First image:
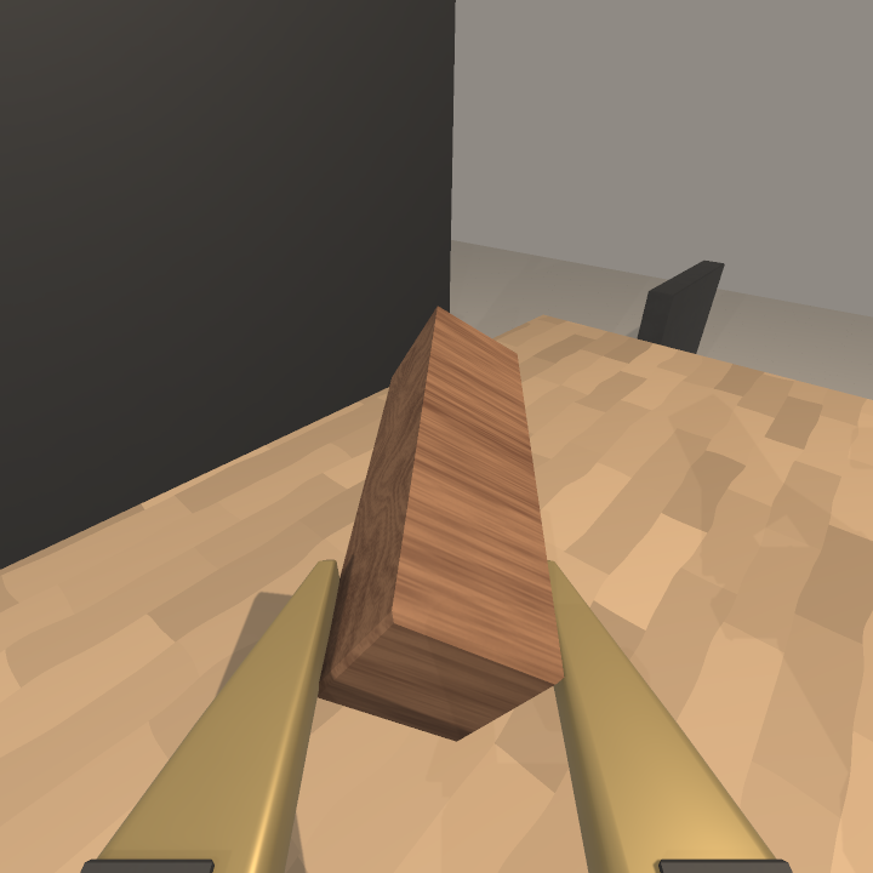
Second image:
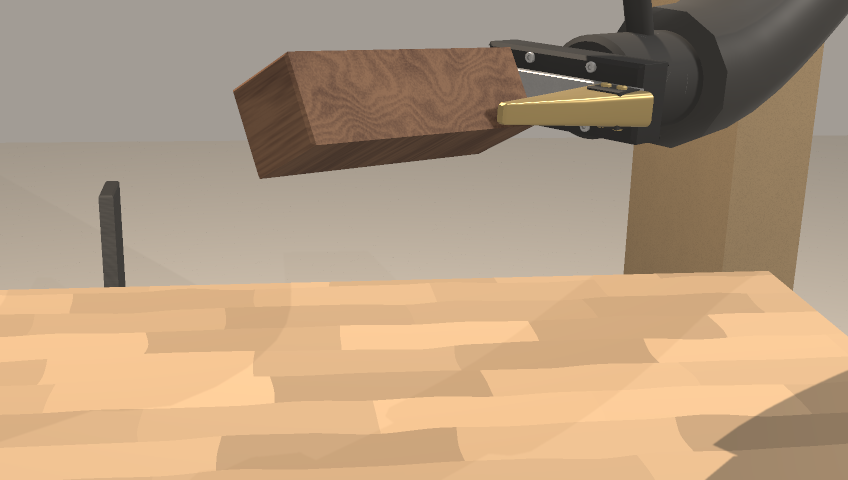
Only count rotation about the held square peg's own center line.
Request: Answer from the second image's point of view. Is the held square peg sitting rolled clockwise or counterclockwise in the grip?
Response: Counterclockwise

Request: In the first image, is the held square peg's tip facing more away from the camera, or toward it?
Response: Away

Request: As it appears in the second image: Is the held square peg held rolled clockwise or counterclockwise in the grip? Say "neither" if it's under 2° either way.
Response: Counterclockwise

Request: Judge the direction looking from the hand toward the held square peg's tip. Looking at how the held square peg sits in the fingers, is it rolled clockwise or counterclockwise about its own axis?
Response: Clockwise

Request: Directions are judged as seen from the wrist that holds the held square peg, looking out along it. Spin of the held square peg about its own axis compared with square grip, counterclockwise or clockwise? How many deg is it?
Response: 31° clockwise
